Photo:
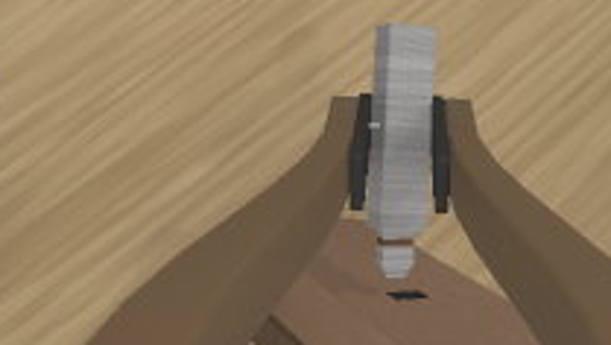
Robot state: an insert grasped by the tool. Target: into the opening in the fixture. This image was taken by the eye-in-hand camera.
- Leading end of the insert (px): (393, 277)
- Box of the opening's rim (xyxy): [386, 290, 428, 300]
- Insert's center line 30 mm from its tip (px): (403, 82)
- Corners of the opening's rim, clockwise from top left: (386, 292), (417, 290), (428, 297), (397, 300)
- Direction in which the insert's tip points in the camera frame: [-0.05, 0.99, -0.12]
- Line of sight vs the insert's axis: 79.8°
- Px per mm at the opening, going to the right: 6.4
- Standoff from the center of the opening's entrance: 3.7 mm
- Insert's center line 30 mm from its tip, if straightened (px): (419, 85)
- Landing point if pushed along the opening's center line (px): (390, 299)

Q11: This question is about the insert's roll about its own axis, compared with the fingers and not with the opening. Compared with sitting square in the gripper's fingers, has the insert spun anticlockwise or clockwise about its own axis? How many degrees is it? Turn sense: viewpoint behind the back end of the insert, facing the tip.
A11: Can't tell exactly from this view: somewhere between 2.0° anticlockwise and 44.0° anticlockwise. I'd look again from closer, or from another side.

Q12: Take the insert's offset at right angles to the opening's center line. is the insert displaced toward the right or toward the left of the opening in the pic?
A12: toward the left

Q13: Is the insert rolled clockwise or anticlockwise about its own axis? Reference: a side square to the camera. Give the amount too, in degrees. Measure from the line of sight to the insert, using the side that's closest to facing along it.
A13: Unclear from this view: somewhere between 2.0° anticlockwise and 44.0° anticlockwise. A closer look or another angle would help.

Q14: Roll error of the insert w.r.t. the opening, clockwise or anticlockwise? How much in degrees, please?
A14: Can't tell exactly from this view: somewhere between 29.0° clockwise and 12.0° anticlockwise. A closer look or another angle would help.

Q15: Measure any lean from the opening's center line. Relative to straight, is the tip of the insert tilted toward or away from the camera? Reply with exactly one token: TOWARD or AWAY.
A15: TOWARD

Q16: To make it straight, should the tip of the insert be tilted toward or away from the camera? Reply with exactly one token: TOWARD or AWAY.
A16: AWAY
